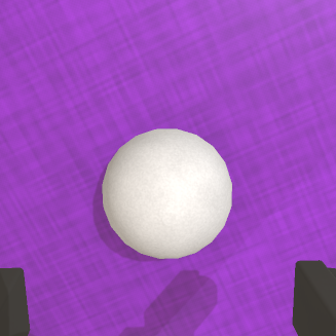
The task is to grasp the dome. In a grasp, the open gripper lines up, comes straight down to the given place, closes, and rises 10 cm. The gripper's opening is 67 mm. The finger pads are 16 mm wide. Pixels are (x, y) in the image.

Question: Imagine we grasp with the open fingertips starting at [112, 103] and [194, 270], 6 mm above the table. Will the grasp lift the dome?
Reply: Yes
